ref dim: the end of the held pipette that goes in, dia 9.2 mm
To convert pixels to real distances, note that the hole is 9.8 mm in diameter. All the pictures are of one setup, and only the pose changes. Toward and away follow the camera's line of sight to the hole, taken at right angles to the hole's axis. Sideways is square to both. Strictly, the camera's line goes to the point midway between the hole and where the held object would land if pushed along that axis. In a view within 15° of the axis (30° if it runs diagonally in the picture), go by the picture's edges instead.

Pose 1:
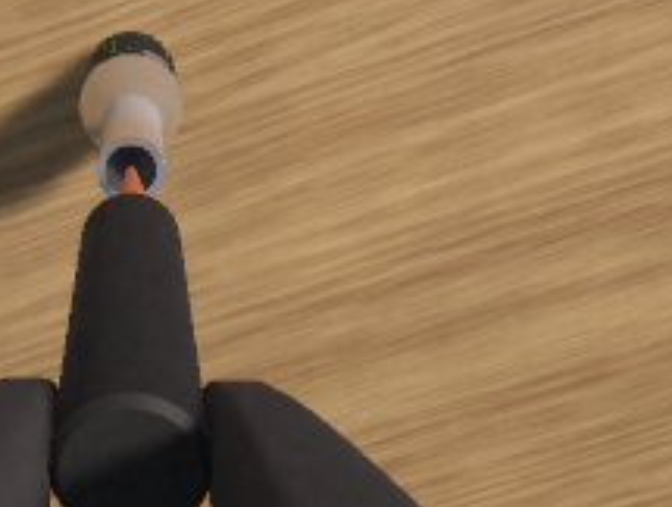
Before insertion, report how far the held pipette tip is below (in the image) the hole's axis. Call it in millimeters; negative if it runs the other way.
0
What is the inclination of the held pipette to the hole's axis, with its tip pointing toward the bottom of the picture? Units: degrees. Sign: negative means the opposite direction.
0
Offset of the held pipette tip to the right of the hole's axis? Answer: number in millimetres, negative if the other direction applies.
0
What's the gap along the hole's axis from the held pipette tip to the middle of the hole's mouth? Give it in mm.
Can't tell exactly when looking along the axis: roughly 0 to 3 mm. A side view would help.

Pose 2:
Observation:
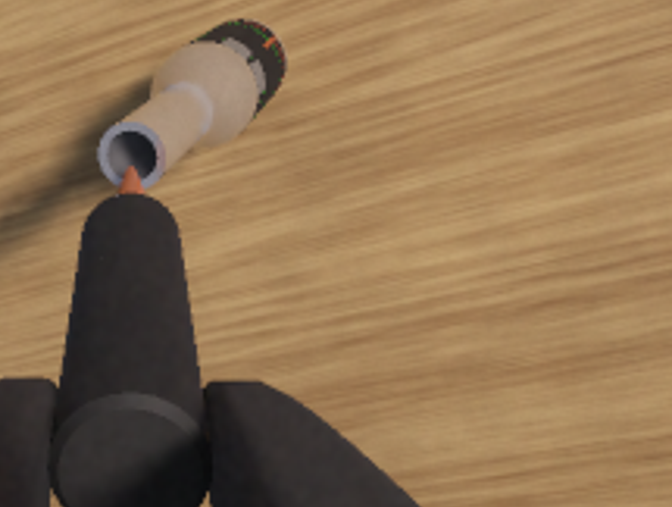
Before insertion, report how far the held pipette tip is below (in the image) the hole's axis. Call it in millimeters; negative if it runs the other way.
3
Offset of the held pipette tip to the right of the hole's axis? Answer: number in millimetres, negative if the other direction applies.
0
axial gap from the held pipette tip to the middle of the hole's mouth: 0 mm

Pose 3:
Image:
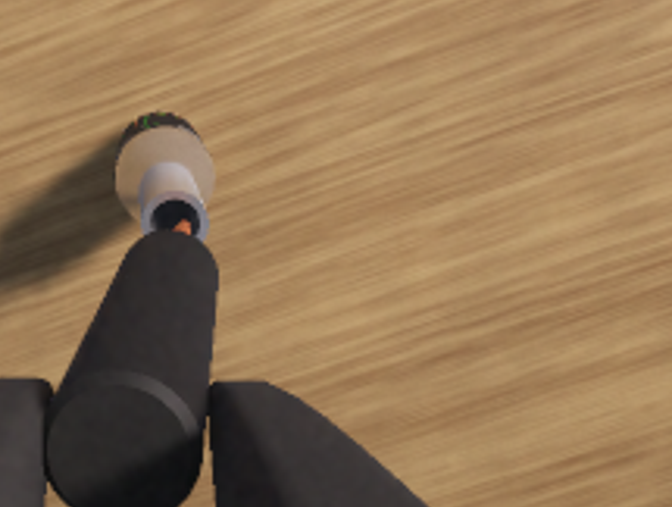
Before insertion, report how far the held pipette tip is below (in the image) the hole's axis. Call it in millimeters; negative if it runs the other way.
-1
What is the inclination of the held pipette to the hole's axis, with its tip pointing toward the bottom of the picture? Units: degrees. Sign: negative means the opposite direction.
0
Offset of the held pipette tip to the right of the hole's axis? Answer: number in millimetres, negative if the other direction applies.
2
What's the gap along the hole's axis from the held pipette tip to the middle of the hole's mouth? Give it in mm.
Can't tell exactly when looking along the axis: roughly 0 to 8 mm. A side view would help.

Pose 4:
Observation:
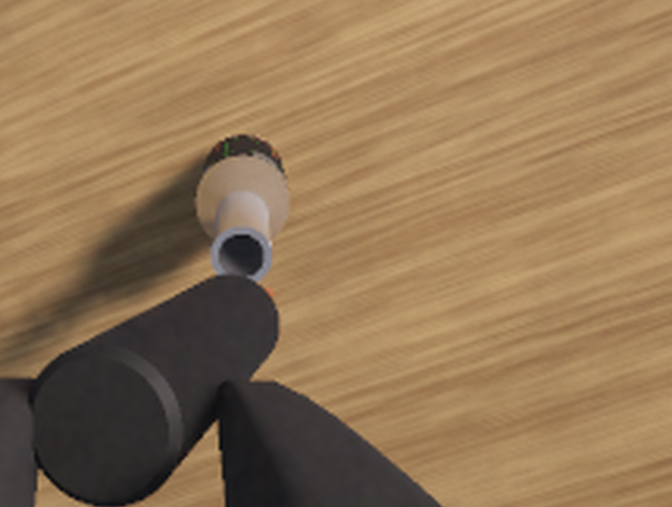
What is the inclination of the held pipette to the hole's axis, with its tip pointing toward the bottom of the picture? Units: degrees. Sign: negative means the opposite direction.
8
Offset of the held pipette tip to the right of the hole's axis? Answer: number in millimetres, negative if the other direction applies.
5
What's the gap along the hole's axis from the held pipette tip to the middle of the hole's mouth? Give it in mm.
Can't tell exactly when looking along the axis: roughly 8 to 31 mm. A side view would help.

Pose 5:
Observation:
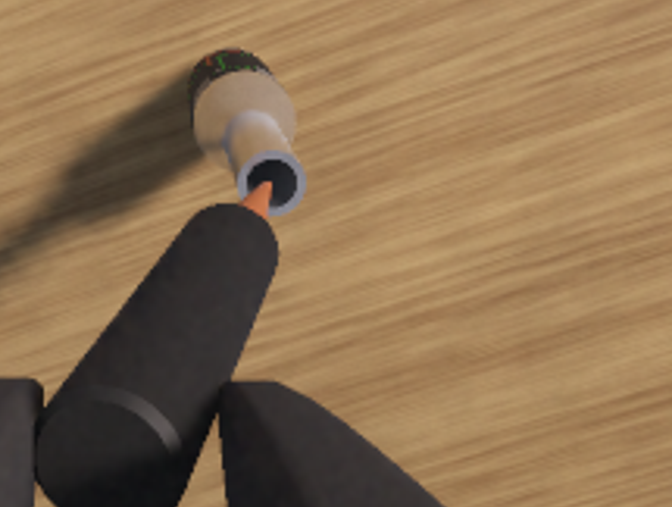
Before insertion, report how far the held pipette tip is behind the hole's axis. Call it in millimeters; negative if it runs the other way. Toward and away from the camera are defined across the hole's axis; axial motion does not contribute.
-2
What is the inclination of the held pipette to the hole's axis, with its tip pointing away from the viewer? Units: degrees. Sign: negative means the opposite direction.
6
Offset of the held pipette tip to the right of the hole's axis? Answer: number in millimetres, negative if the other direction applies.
-1
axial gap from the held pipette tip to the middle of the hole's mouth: 8 mm

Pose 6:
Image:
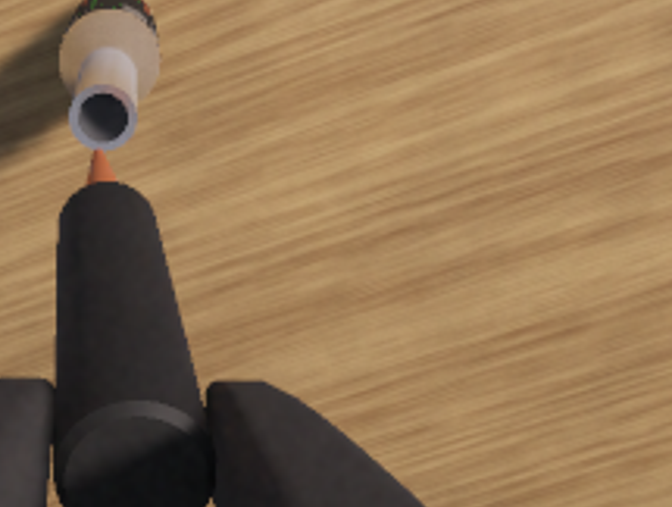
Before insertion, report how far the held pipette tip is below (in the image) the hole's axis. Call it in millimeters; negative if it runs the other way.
5
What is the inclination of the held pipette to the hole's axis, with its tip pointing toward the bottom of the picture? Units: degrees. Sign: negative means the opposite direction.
-1
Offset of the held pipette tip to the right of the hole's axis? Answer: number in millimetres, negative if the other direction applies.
-1
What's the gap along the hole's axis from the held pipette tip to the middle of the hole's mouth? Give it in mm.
Can't tell exactly when looking along the axis: roughly 0 to 11 mm. A side view would help.

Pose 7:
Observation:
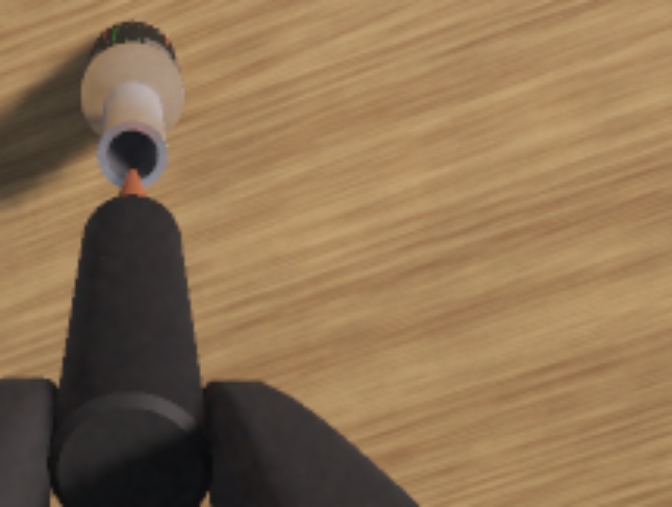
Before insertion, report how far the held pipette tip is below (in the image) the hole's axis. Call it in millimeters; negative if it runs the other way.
3
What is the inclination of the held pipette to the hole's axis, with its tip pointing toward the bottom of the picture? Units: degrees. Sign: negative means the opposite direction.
0
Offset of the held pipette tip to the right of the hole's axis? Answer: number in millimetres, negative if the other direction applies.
0
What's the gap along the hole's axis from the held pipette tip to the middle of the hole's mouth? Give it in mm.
Can't tell exactly when looking along the axis: roughly 0 to 3 mm. A side view would help.

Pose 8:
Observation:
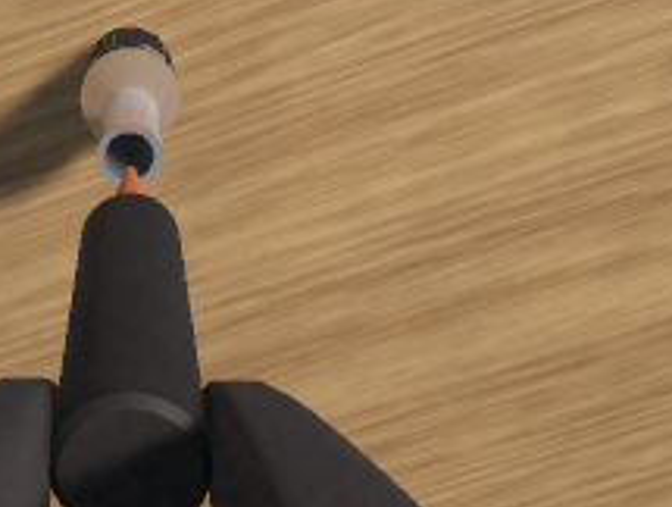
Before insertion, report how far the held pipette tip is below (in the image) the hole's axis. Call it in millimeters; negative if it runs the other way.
0
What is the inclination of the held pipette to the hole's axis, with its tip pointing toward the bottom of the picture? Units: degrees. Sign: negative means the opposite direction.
0
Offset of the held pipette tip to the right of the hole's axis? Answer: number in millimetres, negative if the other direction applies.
0
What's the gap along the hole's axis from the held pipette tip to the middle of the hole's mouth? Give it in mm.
Can't tell exactly when looking along the axis: roughly 0 to 14 mm. A side view would help.
